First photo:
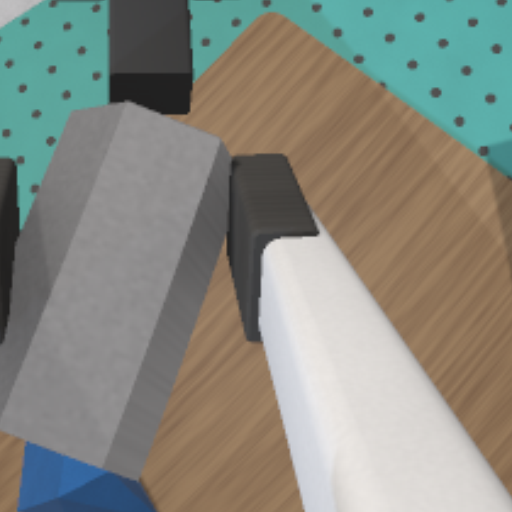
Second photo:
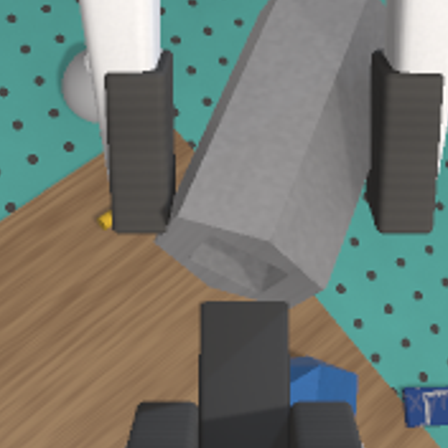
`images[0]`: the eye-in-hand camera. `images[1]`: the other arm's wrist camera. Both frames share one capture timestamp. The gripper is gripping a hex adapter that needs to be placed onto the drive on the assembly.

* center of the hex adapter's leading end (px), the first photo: (158, 144)
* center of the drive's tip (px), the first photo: (150, 95)
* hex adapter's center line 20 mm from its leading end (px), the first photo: (113, 265)
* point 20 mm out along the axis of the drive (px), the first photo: (153, 214)
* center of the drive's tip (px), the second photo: (244, 311)
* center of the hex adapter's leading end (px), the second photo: (236, 266)
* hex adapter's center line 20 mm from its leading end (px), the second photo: (281, 158)
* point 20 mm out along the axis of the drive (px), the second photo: (244, 185)
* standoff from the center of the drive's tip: 7.6 mm
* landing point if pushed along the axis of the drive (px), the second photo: (236, 314)
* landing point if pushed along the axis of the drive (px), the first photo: (157, 101)
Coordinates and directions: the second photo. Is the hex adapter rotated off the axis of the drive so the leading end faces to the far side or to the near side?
near side
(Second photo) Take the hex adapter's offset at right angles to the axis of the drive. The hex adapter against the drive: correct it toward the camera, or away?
toward the camera
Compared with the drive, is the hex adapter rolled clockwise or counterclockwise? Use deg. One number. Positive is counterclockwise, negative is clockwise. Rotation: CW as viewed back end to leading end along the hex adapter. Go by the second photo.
19
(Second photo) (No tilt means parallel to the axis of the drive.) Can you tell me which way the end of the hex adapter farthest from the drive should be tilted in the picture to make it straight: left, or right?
Left
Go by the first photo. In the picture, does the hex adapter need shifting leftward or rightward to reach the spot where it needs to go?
It needs shifting leftward.
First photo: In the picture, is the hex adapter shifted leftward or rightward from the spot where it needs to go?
It's shifted rightward.
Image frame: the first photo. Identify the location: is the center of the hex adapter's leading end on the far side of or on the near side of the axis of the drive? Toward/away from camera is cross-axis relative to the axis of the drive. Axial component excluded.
far side
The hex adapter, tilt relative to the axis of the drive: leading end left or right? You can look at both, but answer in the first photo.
right
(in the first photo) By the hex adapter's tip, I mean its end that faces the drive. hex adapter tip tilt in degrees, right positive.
21
